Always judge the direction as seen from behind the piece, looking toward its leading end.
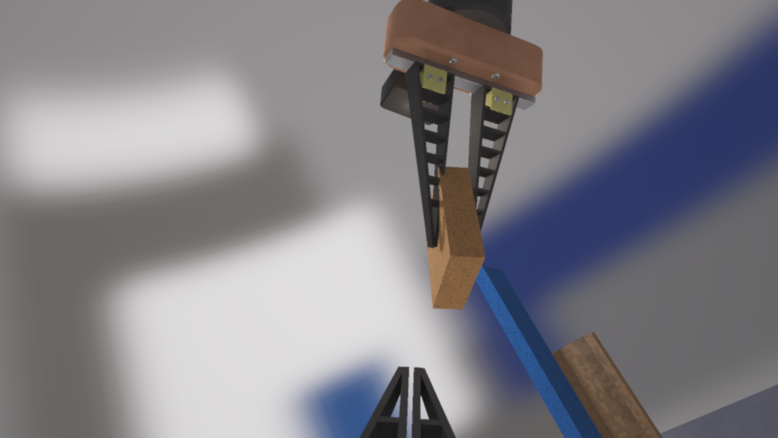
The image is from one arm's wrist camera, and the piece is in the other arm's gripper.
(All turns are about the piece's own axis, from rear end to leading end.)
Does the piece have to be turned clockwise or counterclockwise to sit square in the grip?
counterclockwise
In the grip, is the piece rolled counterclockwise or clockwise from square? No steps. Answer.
clockwise
